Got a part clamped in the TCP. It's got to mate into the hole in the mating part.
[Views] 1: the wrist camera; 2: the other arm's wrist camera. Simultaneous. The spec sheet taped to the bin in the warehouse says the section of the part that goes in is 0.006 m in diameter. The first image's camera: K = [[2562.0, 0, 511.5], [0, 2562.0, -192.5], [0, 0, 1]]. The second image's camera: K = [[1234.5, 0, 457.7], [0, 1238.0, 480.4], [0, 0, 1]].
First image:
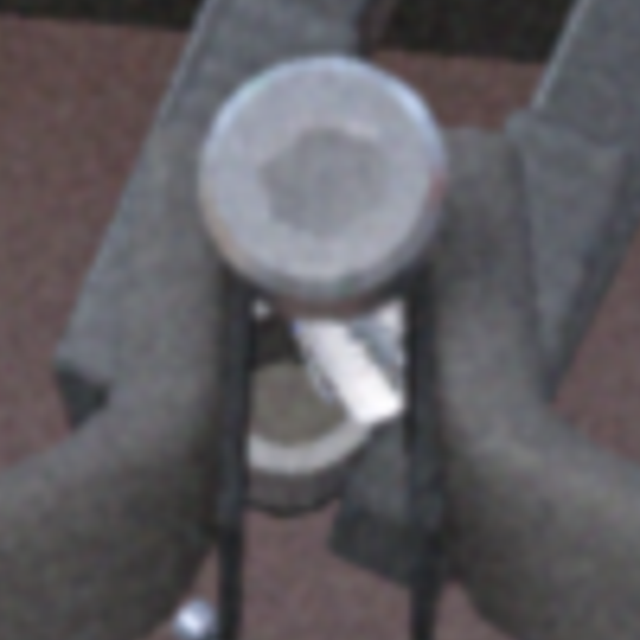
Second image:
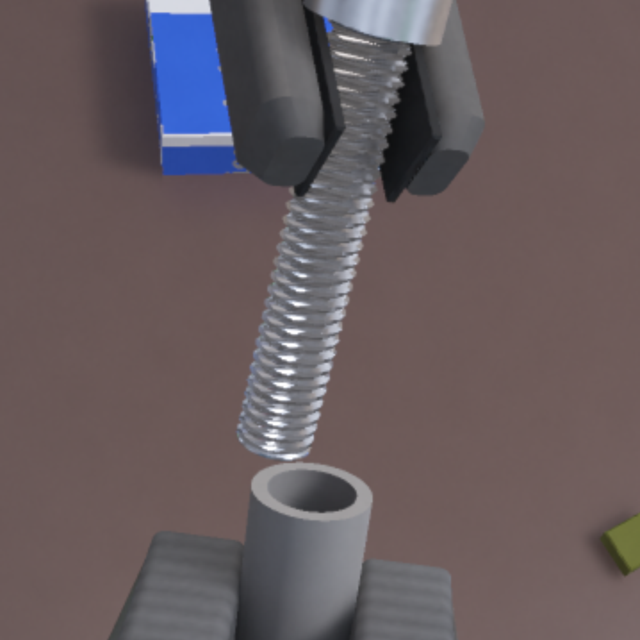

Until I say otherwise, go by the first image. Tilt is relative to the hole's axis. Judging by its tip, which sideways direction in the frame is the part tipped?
Right

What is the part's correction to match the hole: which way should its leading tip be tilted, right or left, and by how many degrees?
Left, 5 degrees

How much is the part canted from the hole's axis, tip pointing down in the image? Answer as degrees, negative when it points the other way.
3

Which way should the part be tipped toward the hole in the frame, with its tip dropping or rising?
rising
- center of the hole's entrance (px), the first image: (292, 376)
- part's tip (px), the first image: (369, 361)
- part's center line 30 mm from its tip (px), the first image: (332, 217)
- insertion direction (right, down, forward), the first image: [-0.09, 0.34, 0.94]
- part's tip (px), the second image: (273, 443)
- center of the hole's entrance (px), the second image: (312, 490)
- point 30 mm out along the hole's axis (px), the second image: (364, 110)
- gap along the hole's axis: 4.5 mm
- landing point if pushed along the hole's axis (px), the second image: (267, 494)
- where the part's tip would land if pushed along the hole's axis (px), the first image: (366, 372)
